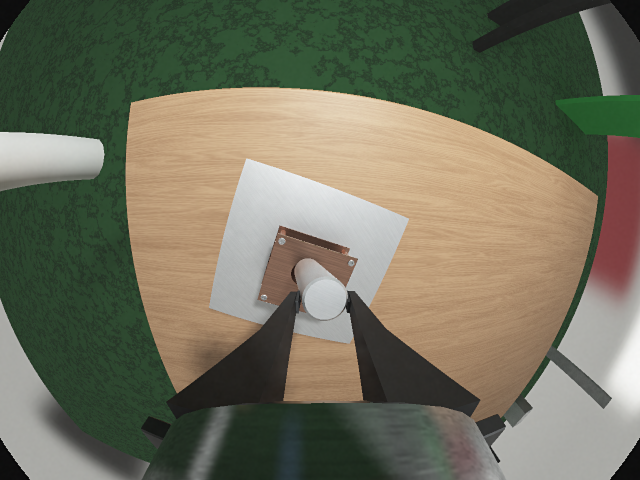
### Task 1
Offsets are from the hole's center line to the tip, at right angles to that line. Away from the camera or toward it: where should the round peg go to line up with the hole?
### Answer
Away from it
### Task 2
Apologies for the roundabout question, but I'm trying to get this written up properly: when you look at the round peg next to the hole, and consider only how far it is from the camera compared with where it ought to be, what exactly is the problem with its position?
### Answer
It's too close to the camera
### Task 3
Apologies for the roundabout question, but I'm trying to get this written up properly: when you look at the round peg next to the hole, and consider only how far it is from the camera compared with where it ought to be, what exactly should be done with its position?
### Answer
Move it farther from the camera
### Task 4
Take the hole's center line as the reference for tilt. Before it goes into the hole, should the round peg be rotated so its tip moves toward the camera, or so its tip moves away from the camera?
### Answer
It should be rotated so its tip moves toward the camera.
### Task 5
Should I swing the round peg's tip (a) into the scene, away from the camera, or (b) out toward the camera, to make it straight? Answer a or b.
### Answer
b
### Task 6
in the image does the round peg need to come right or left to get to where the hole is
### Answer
left
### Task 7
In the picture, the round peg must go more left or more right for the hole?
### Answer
More left
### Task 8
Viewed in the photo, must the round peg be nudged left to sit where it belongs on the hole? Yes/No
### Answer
Yes
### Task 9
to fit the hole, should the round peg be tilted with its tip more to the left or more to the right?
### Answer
right
